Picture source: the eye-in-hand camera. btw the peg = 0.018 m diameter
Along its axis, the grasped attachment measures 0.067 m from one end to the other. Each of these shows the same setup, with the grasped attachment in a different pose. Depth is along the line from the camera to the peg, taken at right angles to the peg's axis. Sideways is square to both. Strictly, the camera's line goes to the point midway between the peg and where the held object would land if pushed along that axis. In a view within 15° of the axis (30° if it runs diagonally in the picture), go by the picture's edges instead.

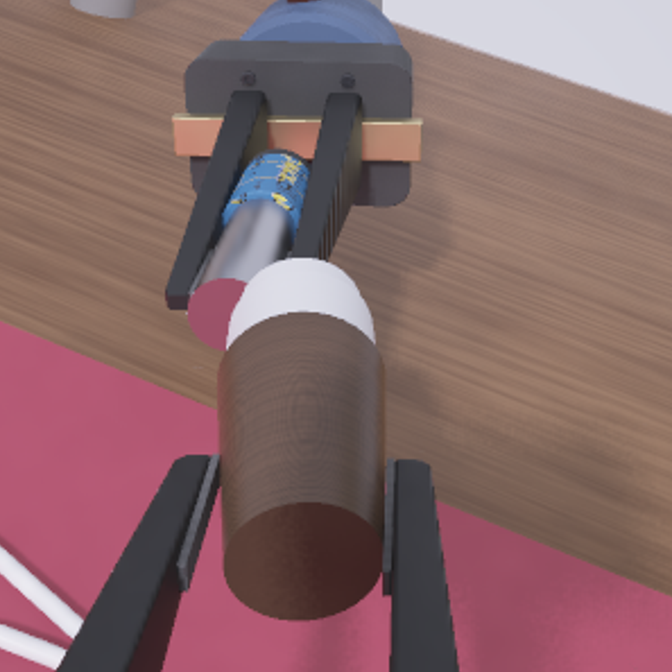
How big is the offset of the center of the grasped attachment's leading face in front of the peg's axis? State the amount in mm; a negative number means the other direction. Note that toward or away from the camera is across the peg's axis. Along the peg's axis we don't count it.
10.0

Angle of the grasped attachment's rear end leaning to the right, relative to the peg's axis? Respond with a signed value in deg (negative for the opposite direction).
7
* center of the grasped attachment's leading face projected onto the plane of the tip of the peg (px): [305, 294]

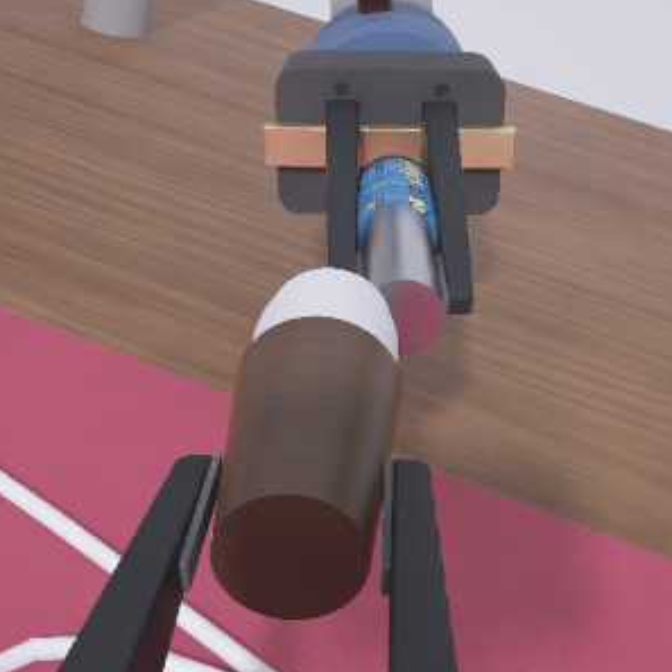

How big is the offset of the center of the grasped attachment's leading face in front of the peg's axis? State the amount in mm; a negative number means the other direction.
0.3

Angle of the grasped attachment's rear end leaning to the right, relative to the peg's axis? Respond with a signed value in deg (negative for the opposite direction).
-2
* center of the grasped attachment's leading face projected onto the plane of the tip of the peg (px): [330, 316]

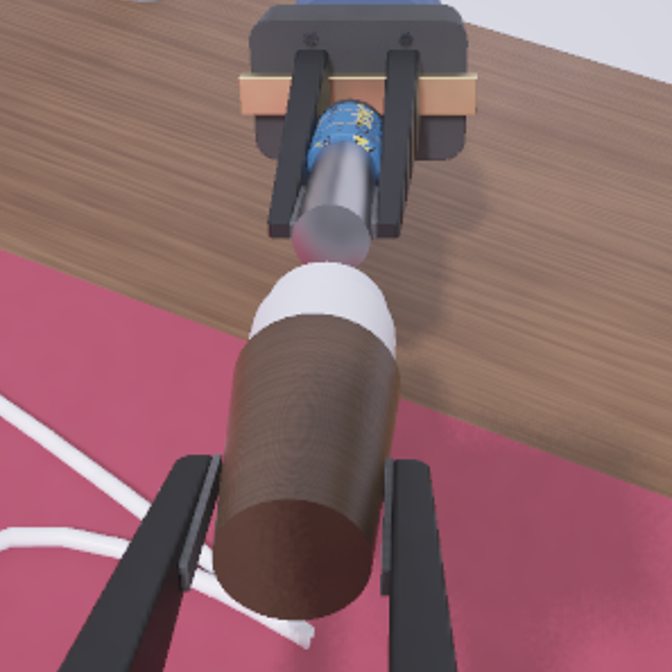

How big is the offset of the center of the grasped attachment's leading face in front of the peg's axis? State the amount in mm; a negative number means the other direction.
-4.7

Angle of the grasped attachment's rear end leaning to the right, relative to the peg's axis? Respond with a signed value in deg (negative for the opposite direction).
1
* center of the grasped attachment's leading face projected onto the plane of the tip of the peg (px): [336, 259]

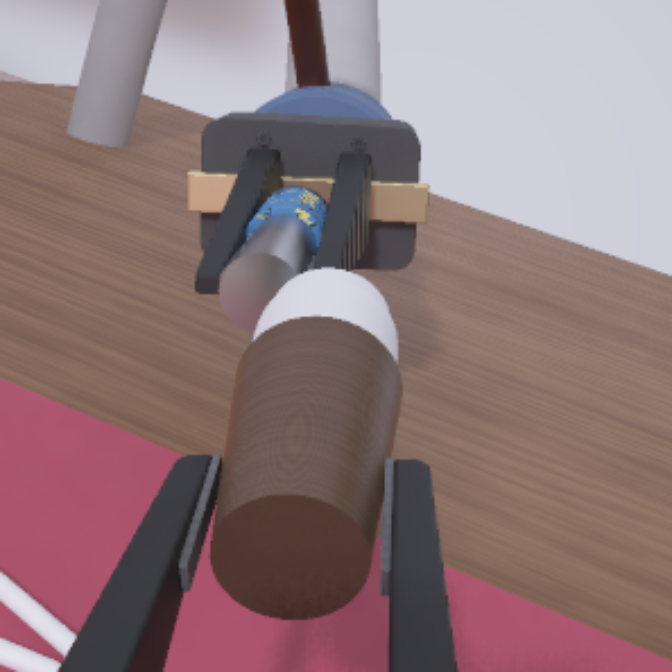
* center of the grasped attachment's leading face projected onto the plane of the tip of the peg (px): [333, 307]

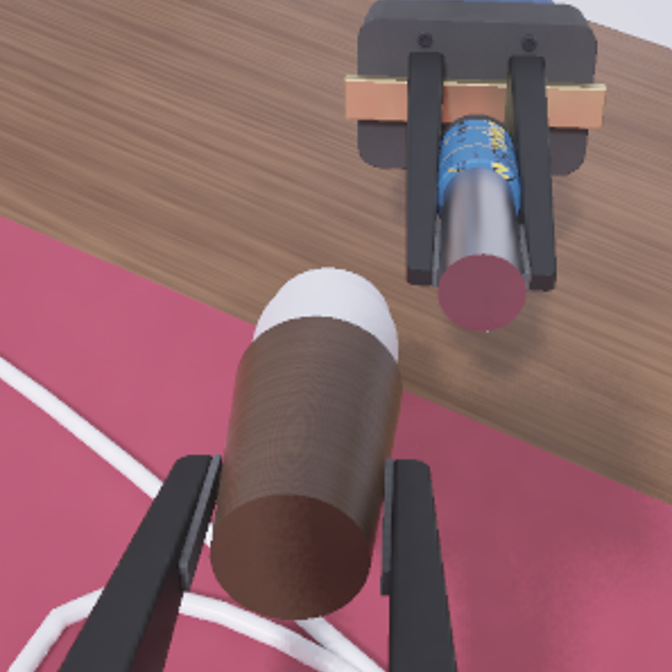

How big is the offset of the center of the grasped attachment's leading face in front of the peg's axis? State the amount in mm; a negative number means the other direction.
-10.3

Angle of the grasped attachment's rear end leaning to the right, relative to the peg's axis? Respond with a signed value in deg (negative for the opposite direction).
3
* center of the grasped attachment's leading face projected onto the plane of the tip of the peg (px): [330, 320]

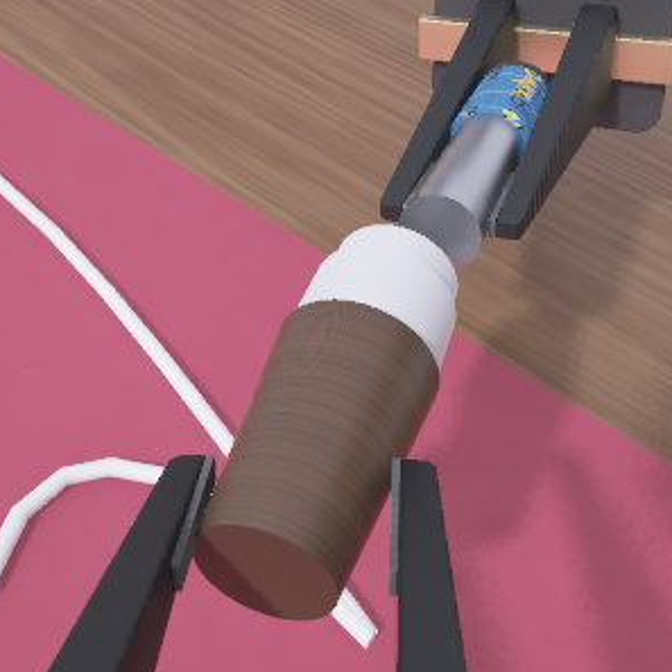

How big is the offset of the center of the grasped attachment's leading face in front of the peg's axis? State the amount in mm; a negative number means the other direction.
-5.3

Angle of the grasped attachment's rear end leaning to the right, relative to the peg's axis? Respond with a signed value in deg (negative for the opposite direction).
5
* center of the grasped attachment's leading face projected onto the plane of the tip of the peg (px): [415, 244]

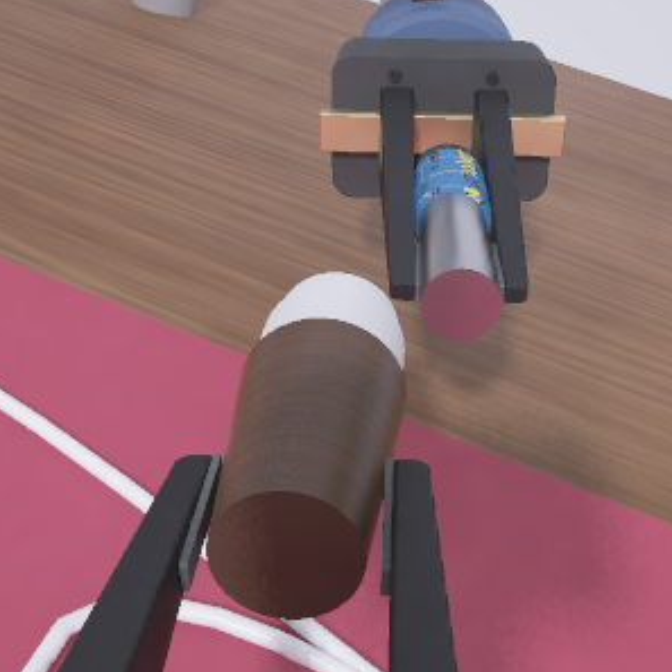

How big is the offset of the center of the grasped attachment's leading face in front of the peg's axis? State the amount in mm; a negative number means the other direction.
0.9

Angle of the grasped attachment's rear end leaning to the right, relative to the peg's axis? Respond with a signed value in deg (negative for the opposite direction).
-2
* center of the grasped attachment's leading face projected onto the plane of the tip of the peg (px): [342, 299]

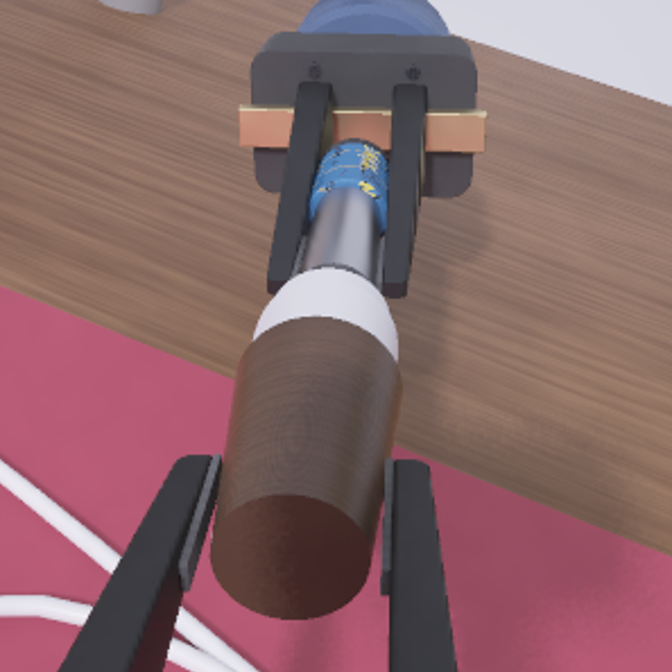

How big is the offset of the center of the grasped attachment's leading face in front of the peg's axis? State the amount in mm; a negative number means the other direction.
0.0

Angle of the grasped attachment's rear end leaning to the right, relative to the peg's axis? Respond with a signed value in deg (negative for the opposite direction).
0
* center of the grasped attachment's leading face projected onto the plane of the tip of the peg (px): [333, 300]
